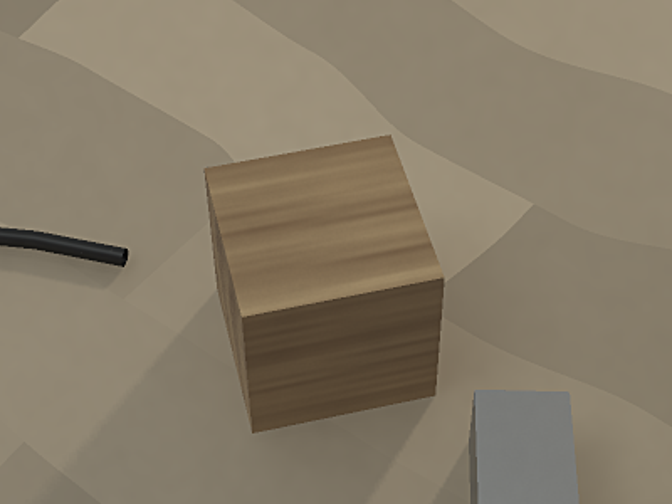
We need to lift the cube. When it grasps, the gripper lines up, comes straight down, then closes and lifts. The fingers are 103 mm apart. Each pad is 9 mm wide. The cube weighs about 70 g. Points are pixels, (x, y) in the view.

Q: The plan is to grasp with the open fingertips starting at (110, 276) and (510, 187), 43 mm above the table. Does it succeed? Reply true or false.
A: true
